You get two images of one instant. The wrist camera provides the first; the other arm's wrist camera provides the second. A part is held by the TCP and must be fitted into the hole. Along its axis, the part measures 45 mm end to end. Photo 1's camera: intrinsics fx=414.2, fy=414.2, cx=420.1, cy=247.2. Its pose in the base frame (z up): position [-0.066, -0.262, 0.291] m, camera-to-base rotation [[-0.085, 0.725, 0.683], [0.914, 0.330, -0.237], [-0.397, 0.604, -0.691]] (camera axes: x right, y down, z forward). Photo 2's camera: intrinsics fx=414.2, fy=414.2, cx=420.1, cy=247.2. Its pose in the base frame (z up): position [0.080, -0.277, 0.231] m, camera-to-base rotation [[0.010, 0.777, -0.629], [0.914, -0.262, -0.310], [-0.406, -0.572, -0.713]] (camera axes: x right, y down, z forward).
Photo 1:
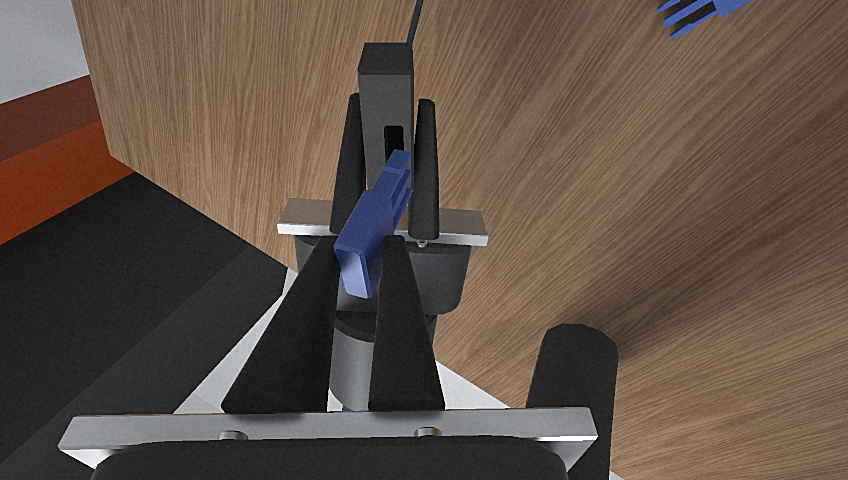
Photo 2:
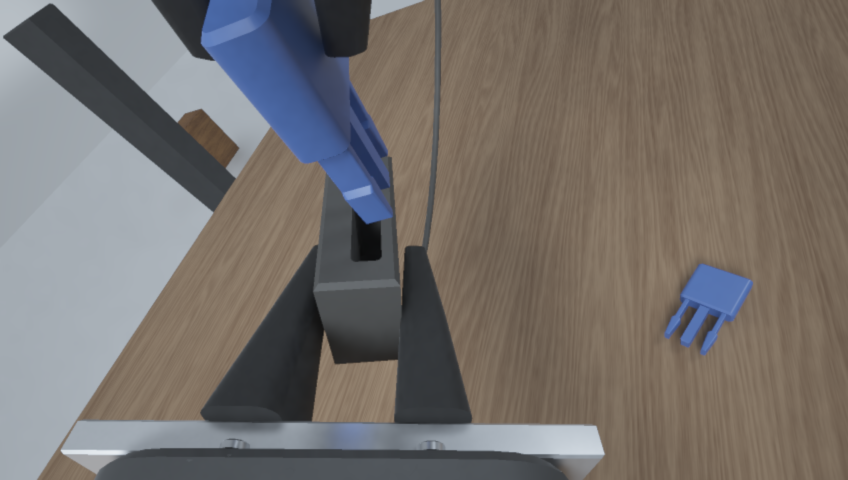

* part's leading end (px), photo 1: [403, 171]
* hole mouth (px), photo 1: [394, 153]
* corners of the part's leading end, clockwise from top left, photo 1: [394, 148], [411, 152], [412, 193], [396, 189]
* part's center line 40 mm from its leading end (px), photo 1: [359, 261]
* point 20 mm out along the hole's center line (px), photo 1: [393, 181]
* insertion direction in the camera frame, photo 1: [-0.03, -0.65, 0.76]
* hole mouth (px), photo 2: [366, 226]
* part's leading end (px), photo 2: [377, 184]
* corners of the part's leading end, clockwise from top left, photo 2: [363, 156], [387, 148], [393, 216], [365, 224]
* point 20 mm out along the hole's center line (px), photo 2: [358, 156]
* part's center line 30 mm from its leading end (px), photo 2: [303, 70]
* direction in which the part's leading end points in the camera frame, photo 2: [0.29, 0.46, 0.84]
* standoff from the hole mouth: 12.9 mm
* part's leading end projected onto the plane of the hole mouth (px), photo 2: [380, 227]
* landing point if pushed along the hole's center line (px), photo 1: [403, 154]
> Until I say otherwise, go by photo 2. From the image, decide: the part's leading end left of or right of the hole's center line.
right
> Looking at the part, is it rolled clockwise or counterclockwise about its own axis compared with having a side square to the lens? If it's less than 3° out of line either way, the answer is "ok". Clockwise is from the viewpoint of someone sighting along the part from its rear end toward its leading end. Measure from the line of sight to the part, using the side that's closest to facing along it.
clockwise
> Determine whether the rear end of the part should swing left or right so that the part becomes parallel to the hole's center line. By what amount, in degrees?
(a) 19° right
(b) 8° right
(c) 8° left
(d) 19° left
a
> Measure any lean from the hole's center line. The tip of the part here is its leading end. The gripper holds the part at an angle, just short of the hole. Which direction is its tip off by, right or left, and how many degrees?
Right, 19 degrees
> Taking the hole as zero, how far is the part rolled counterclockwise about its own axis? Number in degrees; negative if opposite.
-1
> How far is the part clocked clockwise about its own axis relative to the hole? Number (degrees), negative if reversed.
1
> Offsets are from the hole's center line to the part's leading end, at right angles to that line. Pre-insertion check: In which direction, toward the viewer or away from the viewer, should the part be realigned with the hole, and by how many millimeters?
Away from the viewer, 0.6 mm
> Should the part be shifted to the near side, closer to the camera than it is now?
No
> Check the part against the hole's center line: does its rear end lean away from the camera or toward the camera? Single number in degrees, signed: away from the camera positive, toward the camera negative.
-11
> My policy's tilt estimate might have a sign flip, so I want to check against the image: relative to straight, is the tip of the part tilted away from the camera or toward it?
The tip is tilted away from the camera.
